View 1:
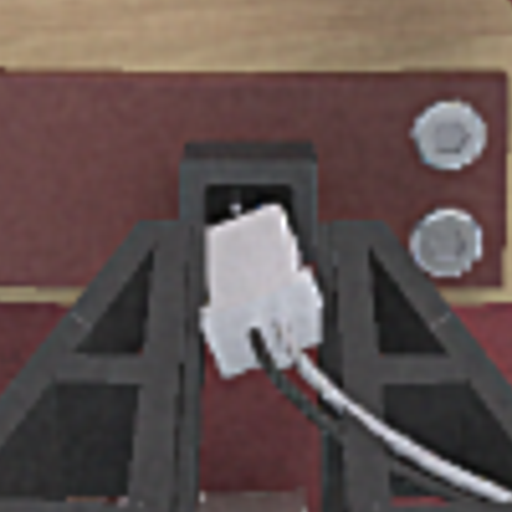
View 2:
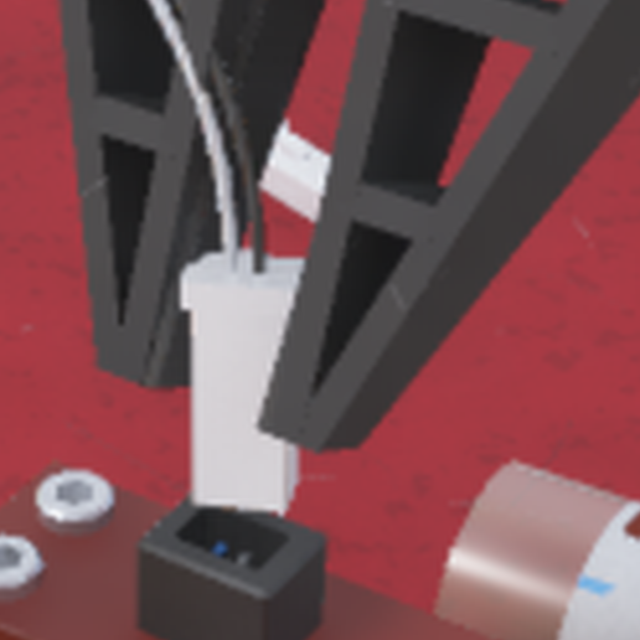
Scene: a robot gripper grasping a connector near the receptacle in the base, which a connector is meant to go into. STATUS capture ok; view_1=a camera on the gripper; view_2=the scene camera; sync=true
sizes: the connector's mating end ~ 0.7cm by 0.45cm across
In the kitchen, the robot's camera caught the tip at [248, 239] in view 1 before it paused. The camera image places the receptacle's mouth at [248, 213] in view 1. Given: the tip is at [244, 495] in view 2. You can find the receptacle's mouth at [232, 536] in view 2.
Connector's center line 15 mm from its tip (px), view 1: [263, 310]
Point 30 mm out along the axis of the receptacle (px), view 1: [244, 328]
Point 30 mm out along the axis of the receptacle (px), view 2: [246, 189]
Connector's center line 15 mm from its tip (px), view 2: [245, 313]
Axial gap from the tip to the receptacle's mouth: 3 mm
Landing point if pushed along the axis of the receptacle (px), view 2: [243, 526]
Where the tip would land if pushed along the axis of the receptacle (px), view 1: [248, 230]

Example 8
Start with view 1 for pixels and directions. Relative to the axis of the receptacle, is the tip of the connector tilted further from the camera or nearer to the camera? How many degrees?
Nearer, 5°

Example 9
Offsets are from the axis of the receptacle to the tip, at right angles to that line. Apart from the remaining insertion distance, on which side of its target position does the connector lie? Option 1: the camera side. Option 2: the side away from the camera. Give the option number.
2

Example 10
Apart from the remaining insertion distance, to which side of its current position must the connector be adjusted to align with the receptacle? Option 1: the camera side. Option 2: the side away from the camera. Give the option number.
1

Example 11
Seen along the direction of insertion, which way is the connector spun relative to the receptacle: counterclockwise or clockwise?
It's spun counterclockwise.

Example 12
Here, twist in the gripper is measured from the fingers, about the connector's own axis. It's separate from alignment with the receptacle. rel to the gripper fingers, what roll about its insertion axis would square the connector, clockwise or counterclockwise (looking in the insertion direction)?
clockwise

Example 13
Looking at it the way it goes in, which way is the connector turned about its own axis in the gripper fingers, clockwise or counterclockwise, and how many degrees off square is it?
21° counterclockwise

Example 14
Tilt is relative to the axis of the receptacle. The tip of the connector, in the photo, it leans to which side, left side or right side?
left
